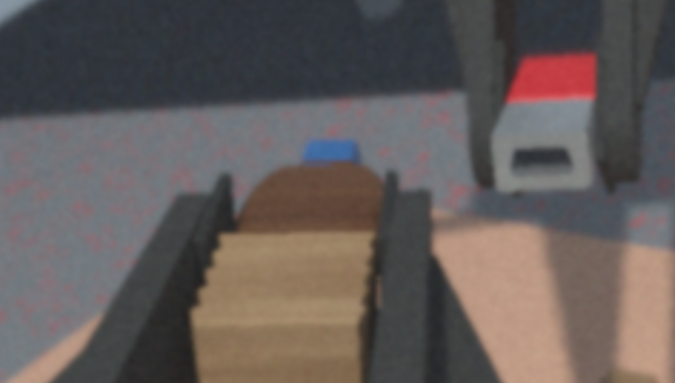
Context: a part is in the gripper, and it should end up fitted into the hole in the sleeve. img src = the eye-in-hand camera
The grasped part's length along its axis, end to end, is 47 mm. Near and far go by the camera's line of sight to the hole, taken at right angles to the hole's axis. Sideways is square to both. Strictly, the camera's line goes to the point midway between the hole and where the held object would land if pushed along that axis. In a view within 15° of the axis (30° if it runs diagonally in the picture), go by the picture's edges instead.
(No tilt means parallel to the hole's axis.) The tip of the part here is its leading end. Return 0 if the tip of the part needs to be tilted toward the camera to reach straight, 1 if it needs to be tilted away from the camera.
0

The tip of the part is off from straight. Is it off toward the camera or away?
away

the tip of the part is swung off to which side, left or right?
left

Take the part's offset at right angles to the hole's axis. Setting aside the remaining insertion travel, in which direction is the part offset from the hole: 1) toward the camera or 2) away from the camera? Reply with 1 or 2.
2

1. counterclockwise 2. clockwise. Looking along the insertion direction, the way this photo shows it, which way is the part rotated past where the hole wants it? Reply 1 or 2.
2

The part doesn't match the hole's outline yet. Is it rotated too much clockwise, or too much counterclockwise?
It's rotated too much clockwise.

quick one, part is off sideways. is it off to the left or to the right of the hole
to the left

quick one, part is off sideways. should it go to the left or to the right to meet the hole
to the right
